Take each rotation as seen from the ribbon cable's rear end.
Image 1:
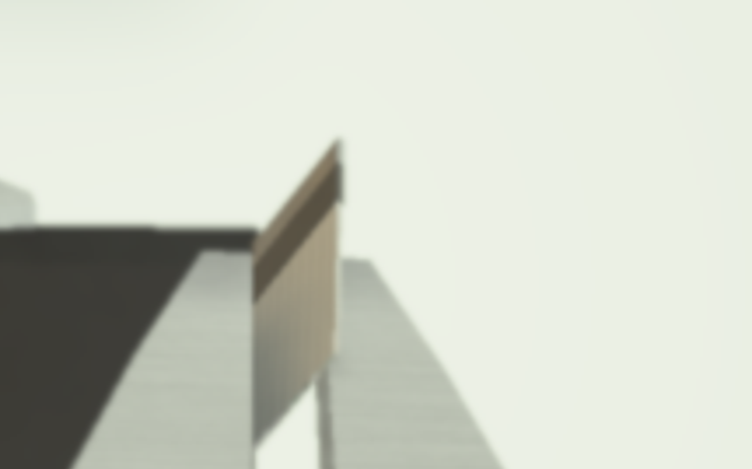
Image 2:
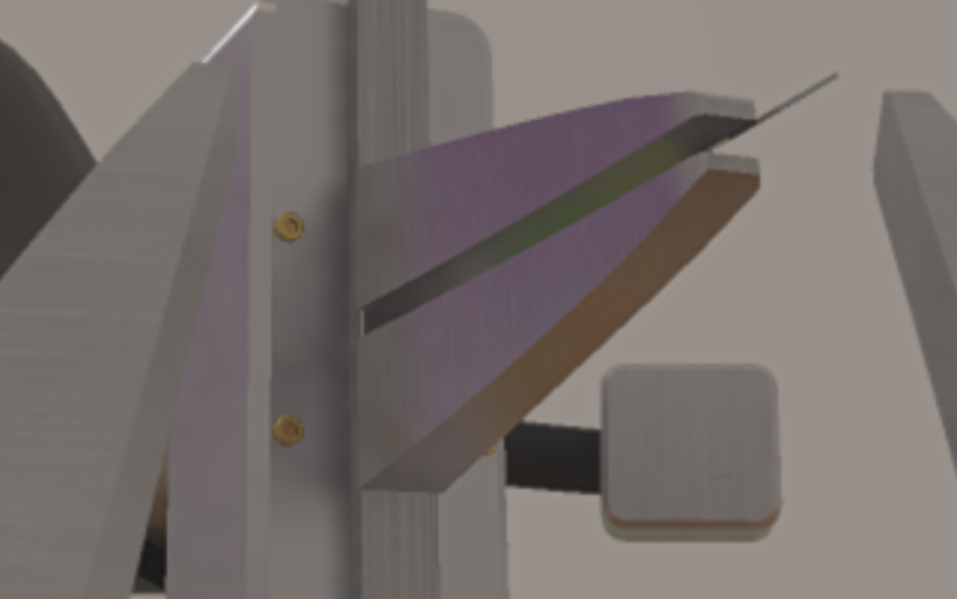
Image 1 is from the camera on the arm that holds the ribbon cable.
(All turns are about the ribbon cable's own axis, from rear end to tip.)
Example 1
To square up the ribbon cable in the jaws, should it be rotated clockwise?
No
